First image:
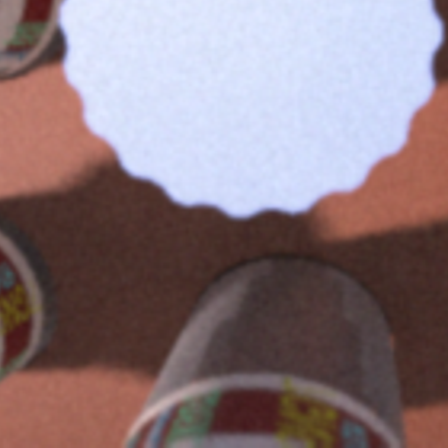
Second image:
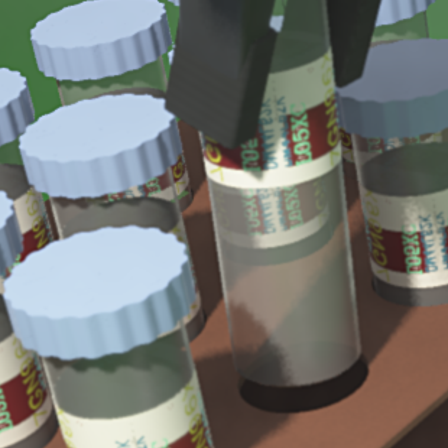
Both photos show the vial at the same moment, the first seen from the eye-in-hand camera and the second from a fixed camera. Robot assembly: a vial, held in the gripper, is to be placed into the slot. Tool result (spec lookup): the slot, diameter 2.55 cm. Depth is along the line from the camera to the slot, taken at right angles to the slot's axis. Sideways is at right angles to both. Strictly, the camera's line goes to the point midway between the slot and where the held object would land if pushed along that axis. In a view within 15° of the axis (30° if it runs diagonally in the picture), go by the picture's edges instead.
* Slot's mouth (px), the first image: (289, 346)
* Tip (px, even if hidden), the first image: (288, 347)
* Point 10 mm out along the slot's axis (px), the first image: (277, 373)
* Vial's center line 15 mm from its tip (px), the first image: (281, 391)
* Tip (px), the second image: (297, 359)
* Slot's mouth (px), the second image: (303, 376)
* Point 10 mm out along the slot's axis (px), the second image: (295, 331)
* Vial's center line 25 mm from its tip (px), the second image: (282, 239)
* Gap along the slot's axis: 3.4 mm
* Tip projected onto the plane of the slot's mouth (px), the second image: (300, 374)
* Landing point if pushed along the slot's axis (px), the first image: (292, 338)
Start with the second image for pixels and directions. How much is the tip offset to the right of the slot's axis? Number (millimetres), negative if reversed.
-0.5
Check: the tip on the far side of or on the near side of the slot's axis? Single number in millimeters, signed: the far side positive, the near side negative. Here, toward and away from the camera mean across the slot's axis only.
1.0
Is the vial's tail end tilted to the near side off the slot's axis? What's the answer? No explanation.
No
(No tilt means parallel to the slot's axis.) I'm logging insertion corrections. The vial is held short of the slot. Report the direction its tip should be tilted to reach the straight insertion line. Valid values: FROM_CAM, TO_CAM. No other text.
FROM_CAM
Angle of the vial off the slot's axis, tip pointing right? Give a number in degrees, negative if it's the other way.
-3
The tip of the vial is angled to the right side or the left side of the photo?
It is angled to the left side.
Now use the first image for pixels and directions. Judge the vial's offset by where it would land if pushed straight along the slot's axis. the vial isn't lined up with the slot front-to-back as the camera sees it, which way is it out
forward, toward the camera
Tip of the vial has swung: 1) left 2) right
1
